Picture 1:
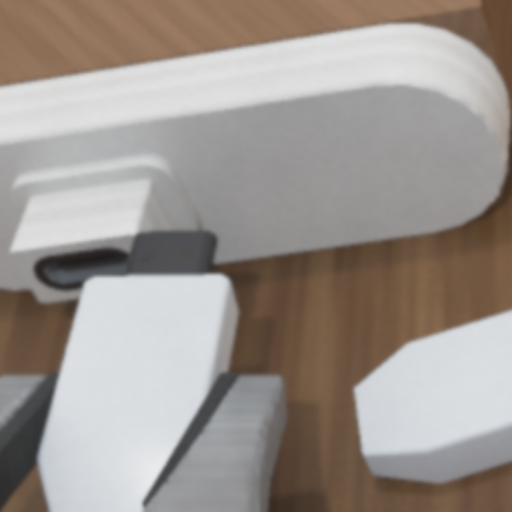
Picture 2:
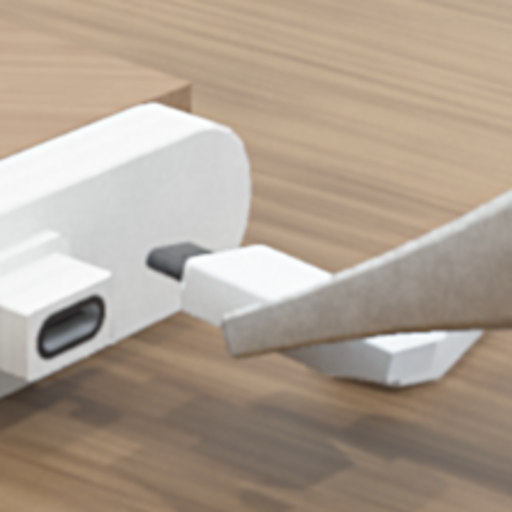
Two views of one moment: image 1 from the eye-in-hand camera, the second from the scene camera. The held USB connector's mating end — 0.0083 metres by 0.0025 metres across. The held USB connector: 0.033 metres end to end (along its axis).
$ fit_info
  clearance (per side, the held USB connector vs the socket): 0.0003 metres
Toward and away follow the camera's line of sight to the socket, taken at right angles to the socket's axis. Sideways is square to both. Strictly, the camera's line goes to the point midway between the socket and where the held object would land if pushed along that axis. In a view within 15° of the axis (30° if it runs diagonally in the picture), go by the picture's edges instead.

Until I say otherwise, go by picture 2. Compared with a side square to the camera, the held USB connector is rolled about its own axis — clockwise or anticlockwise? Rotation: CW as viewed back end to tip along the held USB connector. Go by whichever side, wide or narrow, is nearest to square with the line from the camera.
Anticlockwise

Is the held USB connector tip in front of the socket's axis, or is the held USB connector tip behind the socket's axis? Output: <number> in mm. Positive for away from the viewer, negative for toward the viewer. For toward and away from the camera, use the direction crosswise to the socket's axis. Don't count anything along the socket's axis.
8

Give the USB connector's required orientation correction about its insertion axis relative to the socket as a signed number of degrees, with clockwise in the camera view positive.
-11.4°

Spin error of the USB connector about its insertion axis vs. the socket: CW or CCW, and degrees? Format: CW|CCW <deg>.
CW 11.4

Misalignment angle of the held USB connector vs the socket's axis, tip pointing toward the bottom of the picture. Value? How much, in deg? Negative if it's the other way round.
-3.1

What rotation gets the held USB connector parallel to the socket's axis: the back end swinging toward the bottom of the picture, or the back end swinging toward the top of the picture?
Up

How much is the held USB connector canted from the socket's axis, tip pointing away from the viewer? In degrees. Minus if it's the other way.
-2.0

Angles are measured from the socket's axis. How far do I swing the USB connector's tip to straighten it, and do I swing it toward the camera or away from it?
2.0°, away from the camera
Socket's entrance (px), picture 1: (86, 269)
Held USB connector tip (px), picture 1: (176, 237)
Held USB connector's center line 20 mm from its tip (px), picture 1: (137, 408)
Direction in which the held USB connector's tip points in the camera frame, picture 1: [-0.01, -0.70, 0.72]
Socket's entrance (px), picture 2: (71, 327)
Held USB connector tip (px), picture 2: (167, 254)
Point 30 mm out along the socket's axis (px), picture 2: (295, 413)
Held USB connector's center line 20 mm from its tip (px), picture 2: (314, 318)
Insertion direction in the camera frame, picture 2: [-0.84, -0.30, 0.45]
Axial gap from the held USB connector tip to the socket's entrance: 3 mm
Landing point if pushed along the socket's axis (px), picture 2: (148, 247)
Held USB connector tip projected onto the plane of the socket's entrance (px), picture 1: (181, 217)

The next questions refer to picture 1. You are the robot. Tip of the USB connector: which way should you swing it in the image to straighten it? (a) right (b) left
a
